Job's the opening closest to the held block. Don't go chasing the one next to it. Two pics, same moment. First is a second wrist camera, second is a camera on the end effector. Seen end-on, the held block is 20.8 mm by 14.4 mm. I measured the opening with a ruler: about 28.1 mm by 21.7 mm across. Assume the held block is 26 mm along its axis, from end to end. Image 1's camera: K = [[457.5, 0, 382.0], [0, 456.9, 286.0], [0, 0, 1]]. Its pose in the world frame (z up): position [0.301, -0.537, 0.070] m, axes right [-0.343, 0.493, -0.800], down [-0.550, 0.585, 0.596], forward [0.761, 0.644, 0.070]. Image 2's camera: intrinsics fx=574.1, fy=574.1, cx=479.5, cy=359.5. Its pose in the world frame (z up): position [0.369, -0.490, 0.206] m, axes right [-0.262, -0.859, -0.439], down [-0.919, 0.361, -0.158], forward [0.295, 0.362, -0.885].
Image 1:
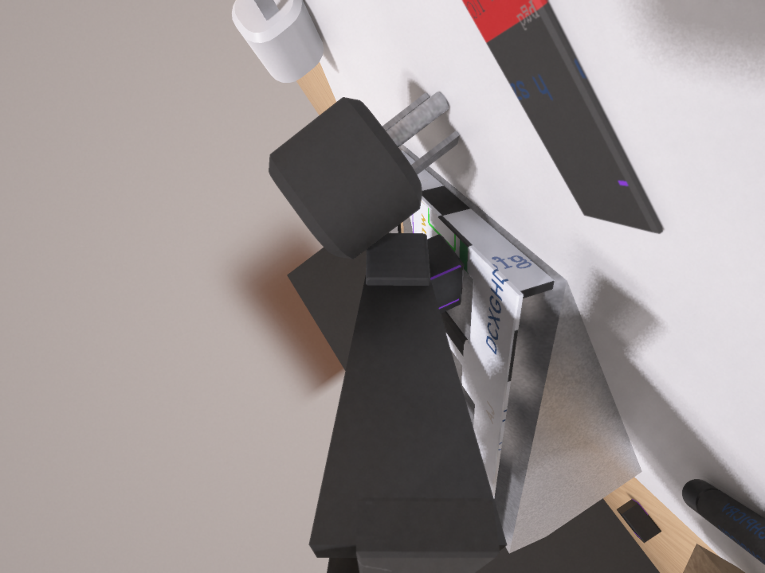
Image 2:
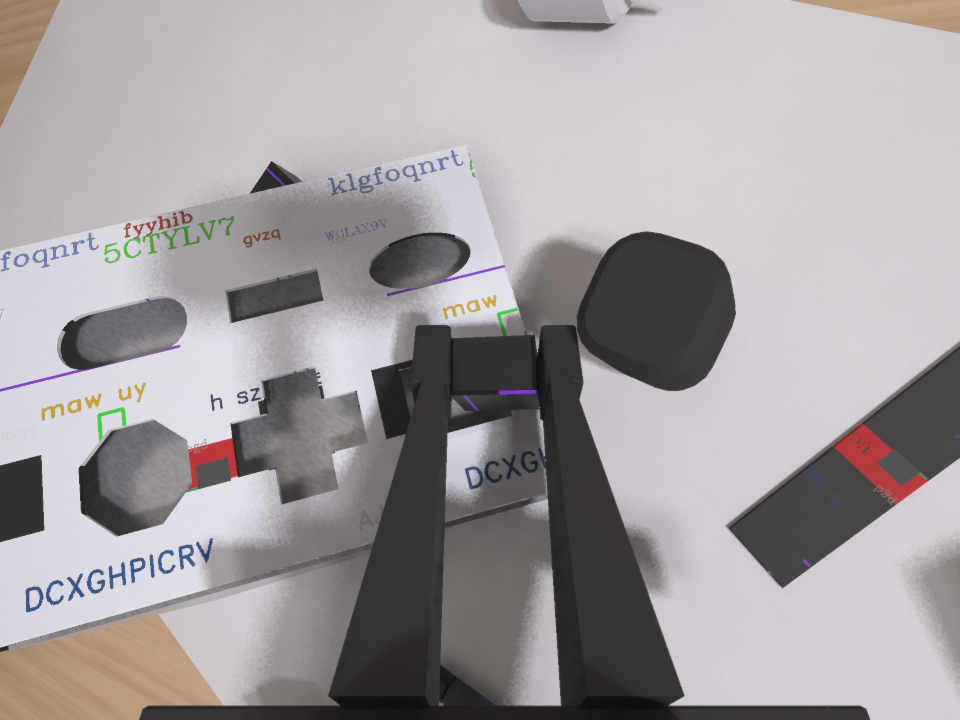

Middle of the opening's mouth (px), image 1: (453, 296)
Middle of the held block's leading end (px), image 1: (452, 269)
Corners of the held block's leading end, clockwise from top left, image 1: (443, 236), (464, 264), (461, 299), (443, 273)
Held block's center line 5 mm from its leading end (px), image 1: (438, 275)
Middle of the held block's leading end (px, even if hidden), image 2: (502, 385)
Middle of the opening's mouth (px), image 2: (455, 391)
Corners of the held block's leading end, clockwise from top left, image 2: (469, 365), (534, 362), (536, 406), (469, 408)
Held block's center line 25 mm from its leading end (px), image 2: (492, 365)
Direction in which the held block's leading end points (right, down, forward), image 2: [0.13, 0.24, 0.96]
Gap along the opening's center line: 1.8 mm
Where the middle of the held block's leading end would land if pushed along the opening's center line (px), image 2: (501, 387)
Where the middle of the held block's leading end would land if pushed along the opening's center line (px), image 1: (457, 267)
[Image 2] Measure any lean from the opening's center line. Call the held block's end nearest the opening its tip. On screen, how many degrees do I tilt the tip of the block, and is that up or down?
4.0°, down
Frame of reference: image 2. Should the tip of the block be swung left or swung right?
It should be swung left.
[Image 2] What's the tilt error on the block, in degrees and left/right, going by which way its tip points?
7.3° right
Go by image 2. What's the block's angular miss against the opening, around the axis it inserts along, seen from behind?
15.2 degrees clockwise
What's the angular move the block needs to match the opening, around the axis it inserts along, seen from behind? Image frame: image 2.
15.2 degrees counterclockwise
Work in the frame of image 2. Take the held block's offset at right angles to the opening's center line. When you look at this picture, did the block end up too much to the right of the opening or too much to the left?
right
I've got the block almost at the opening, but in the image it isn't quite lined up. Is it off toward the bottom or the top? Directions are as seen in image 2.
top
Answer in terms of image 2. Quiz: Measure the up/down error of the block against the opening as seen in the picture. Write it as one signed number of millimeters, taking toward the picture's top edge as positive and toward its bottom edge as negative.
+1.4 mm
